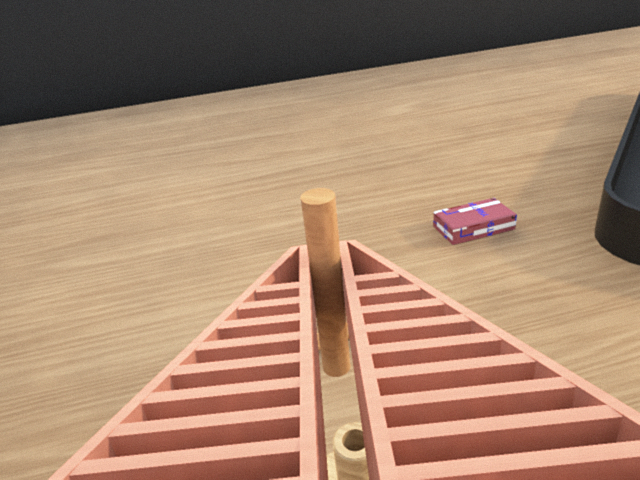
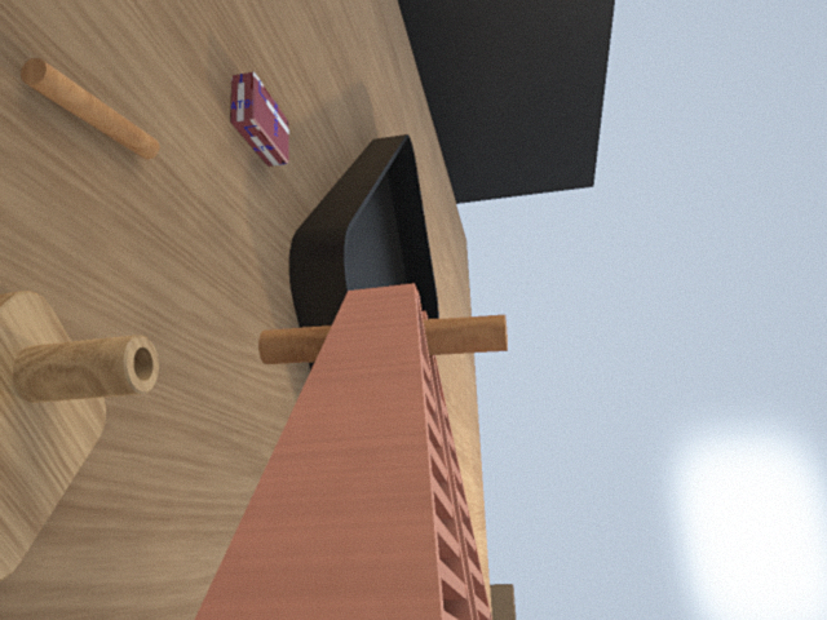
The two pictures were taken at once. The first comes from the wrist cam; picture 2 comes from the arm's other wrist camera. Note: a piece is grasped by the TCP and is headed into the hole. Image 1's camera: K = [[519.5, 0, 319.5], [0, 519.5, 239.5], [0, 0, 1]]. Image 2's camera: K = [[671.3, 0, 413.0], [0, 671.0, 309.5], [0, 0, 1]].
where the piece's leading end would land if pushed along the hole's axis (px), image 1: (344, 441)
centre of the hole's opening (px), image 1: (355, 440)
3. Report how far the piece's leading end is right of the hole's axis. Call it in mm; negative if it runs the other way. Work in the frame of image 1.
-2
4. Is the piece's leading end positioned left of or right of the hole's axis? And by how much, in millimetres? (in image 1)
left, 2 mm
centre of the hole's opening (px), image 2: (143, 364)
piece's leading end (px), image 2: (265, 347)
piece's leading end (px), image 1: (336, 366)
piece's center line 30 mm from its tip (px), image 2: (446, 336)
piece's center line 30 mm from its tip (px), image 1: (323, 243)
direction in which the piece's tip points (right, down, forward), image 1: [0.09, 0.84, 0.54]
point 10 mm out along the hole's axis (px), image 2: (196, 359)
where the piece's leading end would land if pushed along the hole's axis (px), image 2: (135, 359)
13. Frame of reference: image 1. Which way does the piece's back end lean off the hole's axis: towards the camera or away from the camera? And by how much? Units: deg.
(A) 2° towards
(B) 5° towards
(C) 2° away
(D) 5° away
A
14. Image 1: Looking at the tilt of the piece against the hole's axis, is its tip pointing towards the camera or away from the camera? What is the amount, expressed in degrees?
away, 2°
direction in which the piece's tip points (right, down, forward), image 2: [-0.98, 0.07, 0.19]
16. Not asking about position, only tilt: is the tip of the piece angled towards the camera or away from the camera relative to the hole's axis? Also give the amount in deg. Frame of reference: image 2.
away, 1°
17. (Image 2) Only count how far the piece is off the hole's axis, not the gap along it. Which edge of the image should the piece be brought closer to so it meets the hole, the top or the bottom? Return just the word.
bottom
